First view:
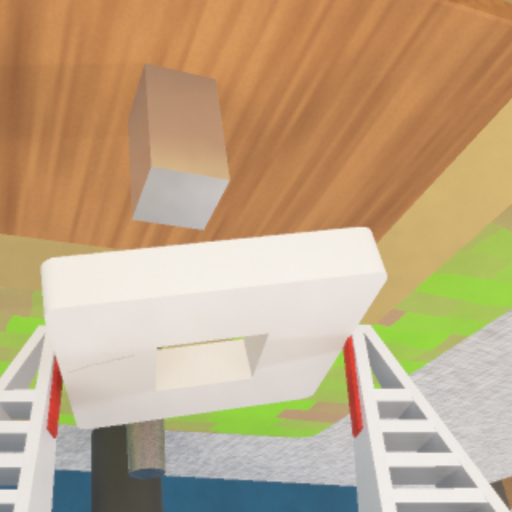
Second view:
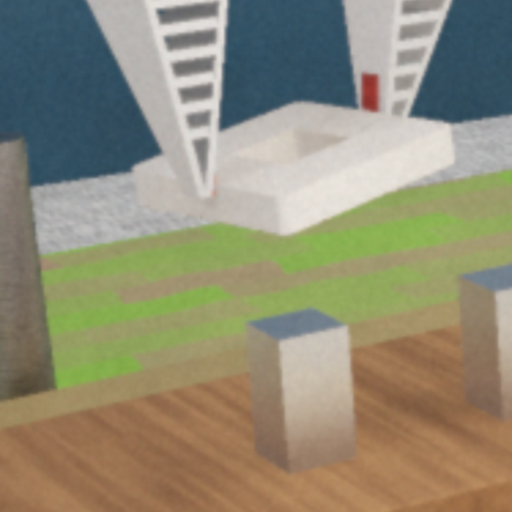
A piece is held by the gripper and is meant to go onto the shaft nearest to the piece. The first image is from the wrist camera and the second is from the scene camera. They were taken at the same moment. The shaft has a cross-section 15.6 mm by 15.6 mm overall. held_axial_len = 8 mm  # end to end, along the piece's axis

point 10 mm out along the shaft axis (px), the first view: (183, 241)
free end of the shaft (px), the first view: (179, 200)
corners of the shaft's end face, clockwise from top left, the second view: (245, 322), (312, 307), (347, 325), (279, 341)
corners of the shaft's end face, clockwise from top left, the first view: (151, 166), (230, 180), (203, 230), (131, 219)

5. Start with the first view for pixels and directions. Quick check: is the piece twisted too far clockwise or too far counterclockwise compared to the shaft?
counterclockwise

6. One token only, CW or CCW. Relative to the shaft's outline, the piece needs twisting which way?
CW

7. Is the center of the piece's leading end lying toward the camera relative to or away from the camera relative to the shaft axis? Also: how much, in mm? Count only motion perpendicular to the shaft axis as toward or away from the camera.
toward, 4.5 mm

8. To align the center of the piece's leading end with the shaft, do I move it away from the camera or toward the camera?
away
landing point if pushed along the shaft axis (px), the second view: (306, 329)
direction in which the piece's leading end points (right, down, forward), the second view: [0.16, 0.95, 0.25]

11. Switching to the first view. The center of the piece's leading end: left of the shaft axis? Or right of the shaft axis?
right

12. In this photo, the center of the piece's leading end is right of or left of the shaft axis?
right
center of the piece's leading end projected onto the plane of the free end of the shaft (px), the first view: (187, 184)

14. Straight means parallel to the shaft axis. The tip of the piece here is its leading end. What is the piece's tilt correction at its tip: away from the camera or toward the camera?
The tip needs 2.0° away from the camera.

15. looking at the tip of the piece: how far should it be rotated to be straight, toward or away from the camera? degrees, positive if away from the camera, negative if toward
+2.0°
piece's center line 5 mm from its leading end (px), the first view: (205, 348)
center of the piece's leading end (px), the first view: (200, 322)

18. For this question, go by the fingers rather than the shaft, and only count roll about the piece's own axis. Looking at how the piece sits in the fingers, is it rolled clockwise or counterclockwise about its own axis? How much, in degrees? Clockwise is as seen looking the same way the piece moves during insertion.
clockwise, 4.9°
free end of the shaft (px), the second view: (296, 323)
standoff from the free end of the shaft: 30.5 mm
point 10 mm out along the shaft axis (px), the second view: (292, 276)

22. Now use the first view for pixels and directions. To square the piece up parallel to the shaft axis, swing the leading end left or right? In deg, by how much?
right, 5.1°

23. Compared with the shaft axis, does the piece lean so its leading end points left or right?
left
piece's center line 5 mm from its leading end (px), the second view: (292, 160)
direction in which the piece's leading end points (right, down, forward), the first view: [-0.18, -0.89, 0.43]
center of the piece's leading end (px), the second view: (296, 183)

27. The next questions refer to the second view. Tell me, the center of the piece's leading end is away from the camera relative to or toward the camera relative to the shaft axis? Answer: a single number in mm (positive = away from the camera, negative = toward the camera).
-4.4

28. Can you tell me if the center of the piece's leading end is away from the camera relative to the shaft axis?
no
